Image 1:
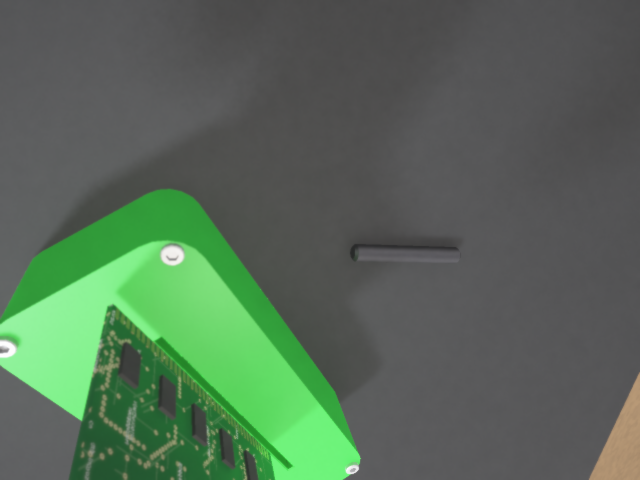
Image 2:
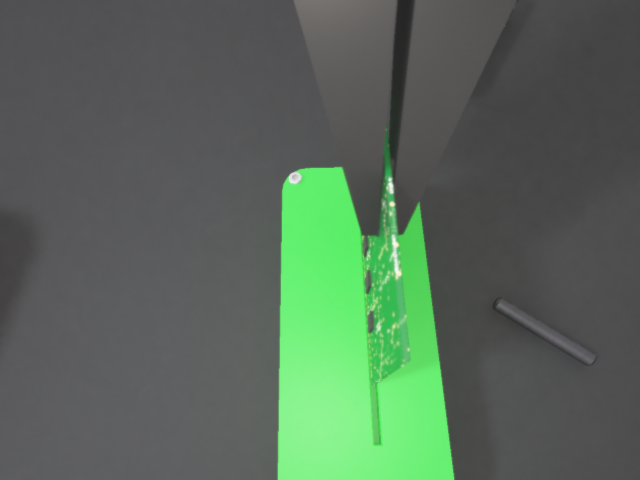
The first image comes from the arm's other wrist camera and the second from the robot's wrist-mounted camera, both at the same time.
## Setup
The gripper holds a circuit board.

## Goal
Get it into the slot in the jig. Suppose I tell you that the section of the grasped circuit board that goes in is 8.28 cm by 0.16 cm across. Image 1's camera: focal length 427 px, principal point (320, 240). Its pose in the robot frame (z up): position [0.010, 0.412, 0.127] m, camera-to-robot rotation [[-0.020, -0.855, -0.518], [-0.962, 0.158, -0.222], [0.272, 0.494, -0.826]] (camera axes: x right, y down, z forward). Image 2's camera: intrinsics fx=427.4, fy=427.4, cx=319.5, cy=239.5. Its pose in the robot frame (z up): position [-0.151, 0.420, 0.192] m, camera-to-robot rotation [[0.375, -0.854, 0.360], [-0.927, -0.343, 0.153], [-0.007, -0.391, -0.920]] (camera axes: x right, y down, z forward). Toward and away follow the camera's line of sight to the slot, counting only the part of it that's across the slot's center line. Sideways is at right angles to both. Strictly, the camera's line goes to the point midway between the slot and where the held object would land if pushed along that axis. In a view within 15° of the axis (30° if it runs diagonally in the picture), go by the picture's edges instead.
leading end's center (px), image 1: (203, 392)
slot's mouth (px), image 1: (235, 415)
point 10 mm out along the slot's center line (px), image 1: (239, 441)
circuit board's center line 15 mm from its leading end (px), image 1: (206, 436)
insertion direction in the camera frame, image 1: [-0.27, -0.49, 0.83]
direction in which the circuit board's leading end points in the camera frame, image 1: [-0.27, -0.49, 0.83]
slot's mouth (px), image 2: (369, 321)
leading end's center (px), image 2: (366, 272)
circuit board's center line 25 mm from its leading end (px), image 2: (373, 248)
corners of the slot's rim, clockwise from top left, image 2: (360, 224), (366, 224), (381, 440), (374, 440)
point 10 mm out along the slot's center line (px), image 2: (372, 315)
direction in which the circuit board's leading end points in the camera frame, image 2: [0.00, 0.39, 0.92]
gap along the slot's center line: 2.7 mm
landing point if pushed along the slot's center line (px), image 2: (365, 274)
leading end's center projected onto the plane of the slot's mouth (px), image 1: (203, 385)

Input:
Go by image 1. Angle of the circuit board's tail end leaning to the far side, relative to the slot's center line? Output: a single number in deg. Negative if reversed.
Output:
0

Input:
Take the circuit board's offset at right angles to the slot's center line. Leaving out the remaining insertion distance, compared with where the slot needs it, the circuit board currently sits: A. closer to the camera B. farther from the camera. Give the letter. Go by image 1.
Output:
A

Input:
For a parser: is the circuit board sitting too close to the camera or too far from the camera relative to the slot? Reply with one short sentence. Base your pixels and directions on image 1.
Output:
It is too close to the camera.
